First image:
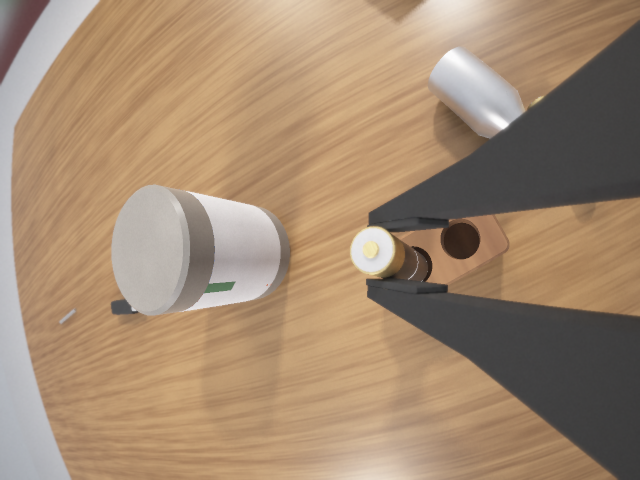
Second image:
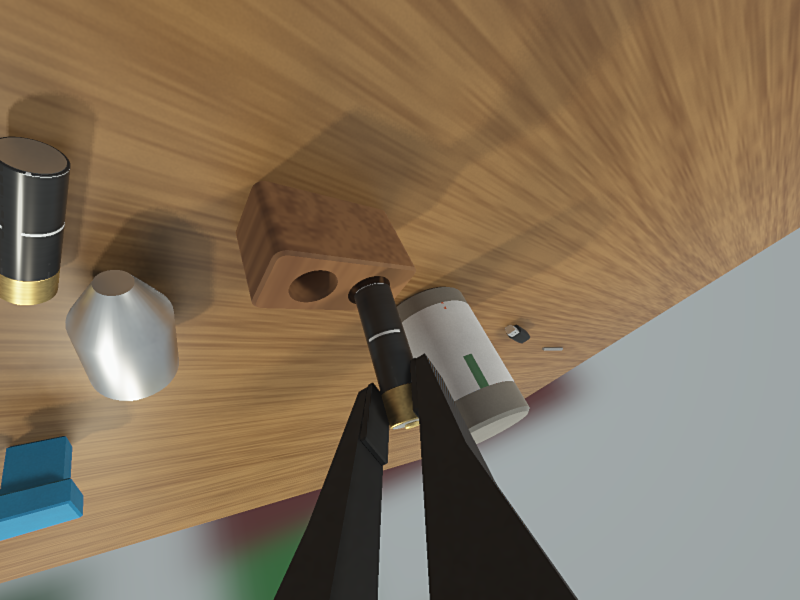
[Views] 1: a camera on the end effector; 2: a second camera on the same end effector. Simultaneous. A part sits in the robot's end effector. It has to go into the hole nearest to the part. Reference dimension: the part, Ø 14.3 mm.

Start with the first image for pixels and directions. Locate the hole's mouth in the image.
(412, 266)

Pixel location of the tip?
(411, 268)

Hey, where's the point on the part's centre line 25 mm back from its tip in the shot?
(395, 260)

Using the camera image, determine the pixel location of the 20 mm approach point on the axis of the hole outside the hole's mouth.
(403, 267)

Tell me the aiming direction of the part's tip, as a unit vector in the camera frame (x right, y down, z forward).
[0.47, 0.18, 0.86]

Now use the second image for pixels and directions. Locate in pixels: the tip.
(372, 292)

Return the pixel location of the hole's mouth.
(369, 290)

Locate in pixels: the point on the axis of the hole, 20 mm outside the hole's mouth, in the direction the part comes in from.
(388, 333)

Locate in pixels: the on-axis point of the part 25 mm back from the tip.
(390, 352)

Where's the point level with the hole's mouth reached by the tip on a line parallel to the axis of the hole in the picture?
(371, 289)

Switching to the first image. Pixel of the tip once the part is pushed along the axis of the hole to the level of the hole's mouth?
(412, 268)

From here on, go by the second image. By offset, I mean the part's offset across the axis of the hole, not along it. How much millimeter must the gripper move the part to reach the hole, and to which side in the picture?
1 mm to the left

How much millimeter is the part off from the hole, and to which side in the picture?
1 mm to the right

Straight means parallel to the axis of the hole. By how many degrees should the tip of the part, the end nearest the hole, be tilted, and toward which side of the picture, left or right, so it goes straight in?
6.4° to the left

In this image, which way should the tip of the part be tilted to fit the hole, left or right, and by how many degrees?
Left, 6.4 degrees

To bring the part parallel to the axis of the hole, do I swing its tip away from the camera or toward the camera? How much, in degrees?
6.2° away

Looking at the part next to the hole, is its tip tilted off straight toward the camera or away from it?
Its tip is tilted off toward the camera.
